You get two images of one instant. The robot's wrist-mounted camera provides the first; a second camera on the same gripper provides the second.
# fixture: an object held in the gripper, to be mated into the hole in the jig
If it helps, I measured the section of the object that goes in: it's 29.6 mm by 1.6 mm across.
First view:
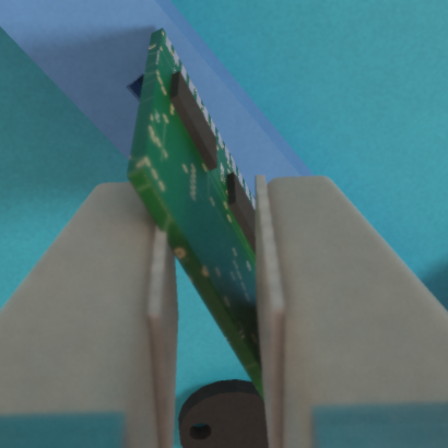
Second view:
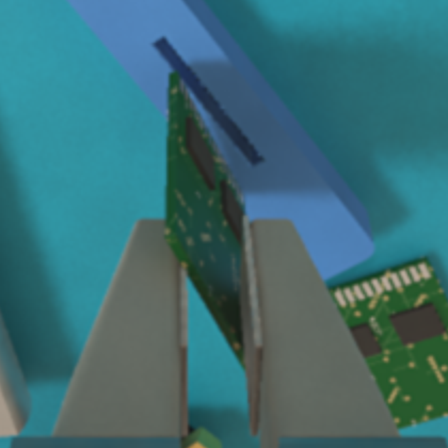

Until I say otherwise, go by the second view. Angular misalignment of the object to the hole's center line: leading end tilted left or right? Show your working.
Leading end at [207, 135]
30 mm back along its center line: [213, 256]
If it were straight, that would be at [199, 250]
The difference has a component of 14.3 px right
At about 6.8 px/mm, that's 14.3 / 6.8 = 2.1 mm
Its tail end leans asin(2.1 / 30) = 4° that way, so its leading end points left
=> left
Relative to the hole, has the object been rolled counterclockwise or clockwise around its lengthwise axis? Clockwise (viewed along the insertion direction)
clockwise
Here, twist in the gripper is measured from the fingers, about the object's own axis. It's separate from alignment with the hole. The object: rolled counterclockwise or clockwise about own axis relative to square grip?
counterclockwise
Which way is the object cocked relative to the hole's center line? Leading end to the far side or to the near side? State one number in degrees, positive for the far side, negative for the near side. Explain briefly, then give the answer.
If it were straight, the object would be seen about 33° from end-on
It's seen about 36° from end-on
Its tail end leans 36 - 33 = 3° to the far side, so its leading end points to the near side
=> -3
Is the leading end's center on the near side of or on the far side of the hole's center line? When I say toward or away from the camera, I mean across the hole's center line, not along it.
far side
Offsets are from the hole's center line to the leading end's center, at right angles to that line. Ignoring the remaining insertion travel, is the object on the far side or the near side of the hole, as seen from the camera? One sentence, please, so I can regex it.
It is on the far side.
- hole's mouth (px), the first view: [210, 163]
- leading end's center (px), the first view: [211, 131]
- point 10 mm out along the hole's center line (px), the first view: [216, 199]
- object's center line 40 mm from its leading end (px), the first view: [216, 301]
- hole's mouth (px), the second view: [209, 103]
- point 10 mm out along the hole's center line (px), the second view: [207, 135]
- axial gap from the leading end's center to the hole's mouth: 1.8 mm
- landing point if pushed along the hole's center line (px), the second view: [207, 130]
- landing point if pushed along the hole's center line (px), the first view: [210, 125]
